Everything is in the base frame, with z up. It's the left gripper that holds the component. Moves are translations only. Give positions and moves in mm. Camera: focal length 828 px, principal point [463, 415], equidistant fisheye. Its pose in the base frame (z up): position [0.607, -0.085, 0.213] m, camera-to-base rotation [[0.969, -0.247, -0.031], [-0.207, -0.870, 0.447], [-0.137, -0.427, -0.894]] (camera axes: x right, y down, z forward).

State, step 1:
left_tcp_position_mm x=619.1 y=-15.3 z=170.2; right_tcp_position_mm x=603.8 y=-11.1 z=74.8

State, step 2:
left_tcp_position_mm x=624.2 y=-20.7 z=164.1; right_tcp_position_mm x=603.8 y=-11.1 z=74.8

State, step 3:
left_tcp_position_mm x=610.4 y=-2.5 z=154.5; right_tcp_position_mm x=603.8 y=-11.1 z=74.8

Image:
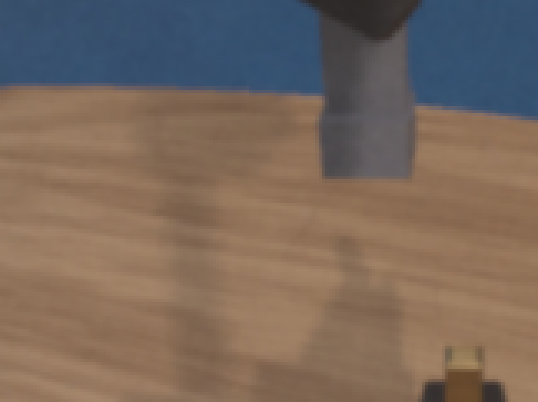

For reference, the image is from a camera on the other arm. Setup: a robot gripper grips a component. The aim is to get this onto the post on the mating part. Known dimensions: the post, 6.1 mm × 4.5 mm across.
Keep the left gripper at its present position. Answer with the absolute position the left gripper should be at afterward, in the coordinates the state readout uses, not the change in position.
x=610.4 y=-2.5 z=154.5
